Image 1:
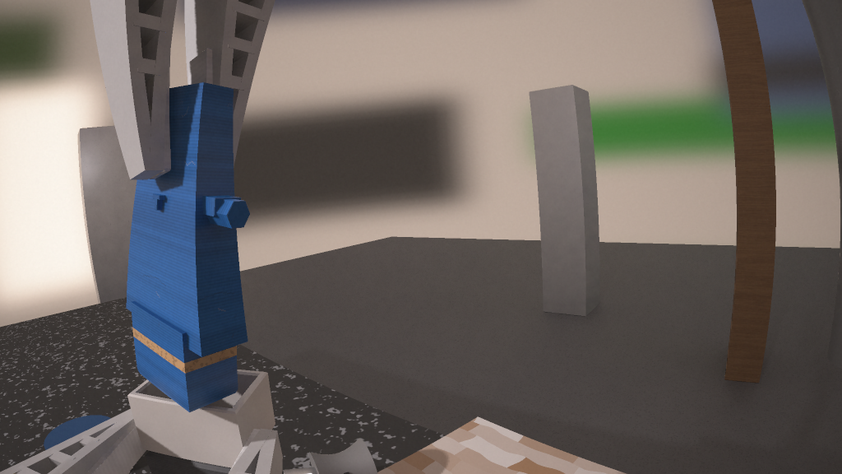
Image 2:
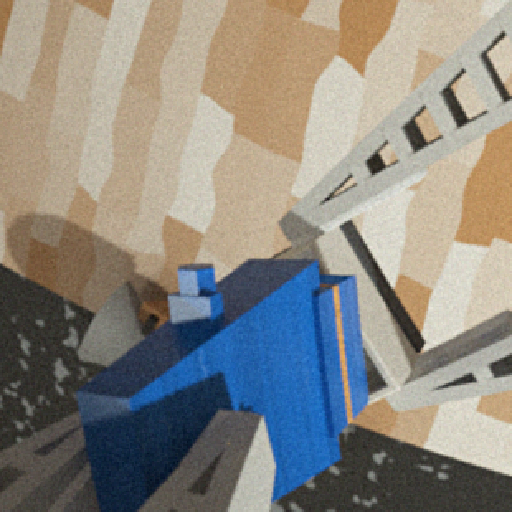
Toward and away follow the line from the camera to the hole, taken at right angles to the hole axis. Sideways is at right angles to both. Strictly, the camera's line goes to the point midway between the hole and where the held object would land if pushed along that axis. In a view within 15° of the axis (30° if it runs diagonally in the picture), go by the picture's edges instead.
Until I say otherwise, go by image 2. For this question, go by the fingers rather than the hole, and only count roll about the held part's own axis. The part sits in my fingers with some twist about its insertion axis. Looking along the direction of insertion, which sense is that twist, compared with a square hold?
Counterclockwise
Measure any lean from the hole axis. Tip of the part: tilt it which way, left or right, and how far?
3° to the left
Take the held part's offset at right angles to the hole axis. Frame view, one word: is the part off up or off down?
up
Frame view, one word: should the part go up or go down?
down
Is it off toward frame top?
Yes
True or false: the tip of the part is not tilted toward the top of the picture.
True
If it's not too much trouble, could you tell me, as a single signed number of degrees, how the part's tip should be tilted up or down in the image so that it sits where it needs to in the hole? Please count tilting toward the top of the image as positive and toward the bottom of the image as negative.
+5°
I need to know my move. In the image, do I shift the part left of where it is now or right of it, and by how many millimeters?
Left of it, 4.2 mm
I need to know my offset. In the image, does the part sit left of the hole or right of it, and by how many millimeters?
Right of it, 4.2 mm
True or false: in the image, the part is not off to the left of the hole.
True
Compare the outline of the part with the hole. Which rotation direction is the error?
Clockwise
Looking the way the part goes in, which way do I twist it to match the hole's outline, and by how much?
Counterclockwise, 26°
